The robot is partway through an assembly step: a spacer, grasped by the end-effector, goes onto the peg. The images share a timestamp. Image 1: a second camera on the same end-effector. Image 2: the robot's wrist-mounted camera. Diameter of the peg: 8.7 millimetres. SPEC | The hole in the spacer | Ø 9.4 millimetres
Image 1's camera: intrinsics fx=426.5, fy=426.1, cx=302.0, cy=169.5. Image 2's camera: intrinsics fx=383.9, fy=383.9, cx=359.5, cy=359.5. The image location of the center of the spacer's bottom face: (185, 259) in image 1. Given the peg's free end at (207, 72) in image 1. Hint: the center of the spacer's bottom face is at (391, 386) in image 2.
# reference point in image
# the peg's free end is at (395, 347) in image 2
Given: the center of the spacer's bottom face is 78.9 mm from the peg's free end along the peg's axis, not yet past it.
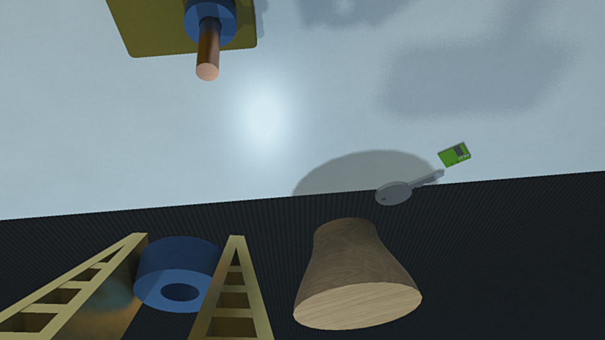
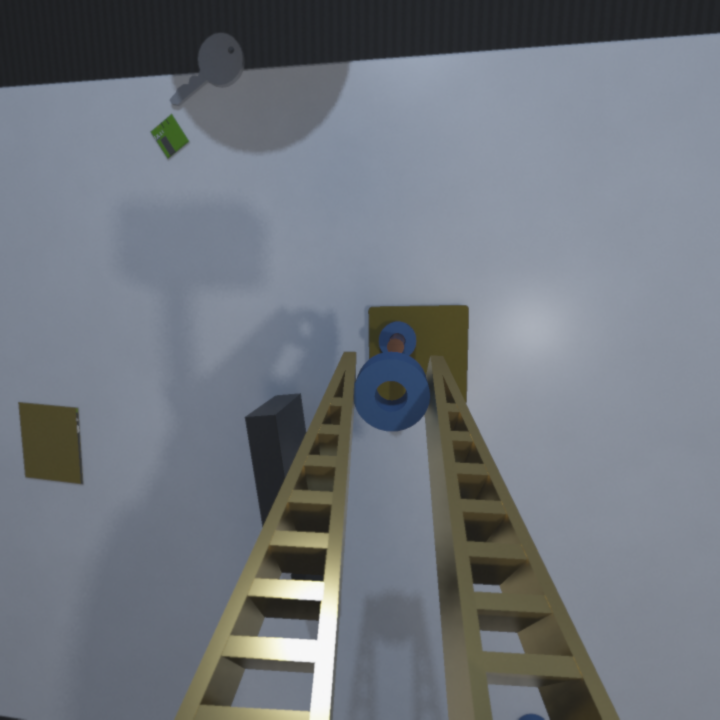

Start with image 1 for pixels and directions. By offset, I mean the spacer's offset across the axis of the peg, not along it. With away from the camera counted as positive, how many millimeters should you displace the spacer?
2.2 mm

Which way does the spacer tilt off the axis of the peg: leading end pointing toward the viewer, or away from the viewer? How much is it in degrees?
5° away

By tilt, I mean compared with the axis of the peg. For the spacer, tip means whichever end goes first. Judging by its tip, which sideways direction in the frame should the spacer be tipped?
Left

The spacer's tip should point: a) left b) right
a

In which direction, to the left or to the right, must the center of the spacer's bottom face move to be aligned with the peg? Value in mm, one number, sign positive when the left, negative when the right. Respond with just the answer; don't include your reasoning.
-2.4

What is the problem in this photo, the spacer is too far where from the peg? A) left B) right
A
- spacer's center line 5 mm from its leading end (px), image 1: (182, 277)
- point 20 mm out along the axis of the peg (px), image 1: (204, 109)
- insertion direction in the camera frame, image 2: [0.13, -0.15, 0.98]
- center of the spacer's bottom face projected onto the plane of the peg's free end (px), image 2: (398, 352)
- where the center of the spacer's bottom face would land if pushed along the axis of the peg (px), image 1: (201, 66)

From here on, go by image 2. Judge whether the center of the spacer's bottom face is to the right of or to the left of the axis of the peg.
right

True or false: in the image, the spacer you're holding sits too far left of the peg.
False
